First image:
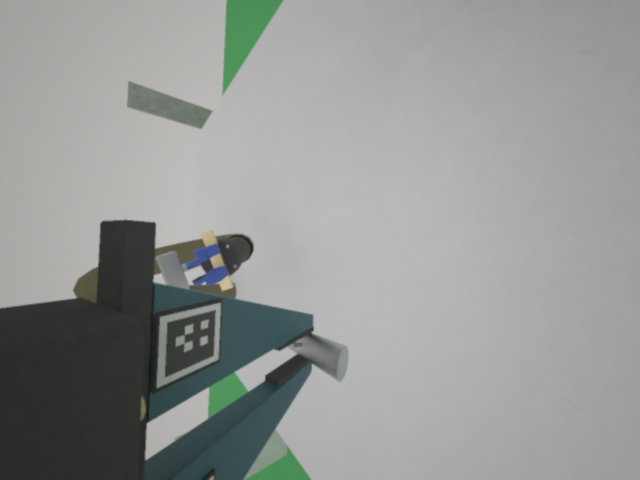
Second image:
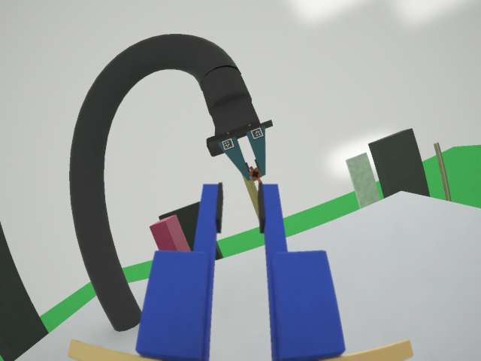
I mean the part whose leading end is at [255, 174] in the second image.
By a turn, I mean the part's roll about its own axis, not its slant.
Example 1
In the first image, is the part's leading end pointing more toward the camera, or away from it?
Away

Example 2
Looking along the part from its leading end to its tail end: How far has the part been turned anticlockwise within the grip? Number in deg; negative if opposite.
13

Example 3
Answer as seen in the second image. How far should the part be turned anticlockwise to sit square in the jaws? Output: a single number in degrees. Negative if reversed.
-13
